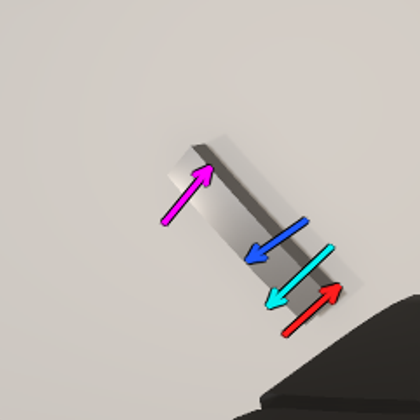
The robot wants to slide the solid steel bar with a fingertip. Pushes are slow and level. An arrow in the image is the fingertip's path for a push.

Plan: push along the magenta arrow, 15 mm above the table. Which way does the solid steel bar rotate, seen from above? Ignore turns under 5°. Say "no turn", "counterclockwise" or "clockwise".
clockwise
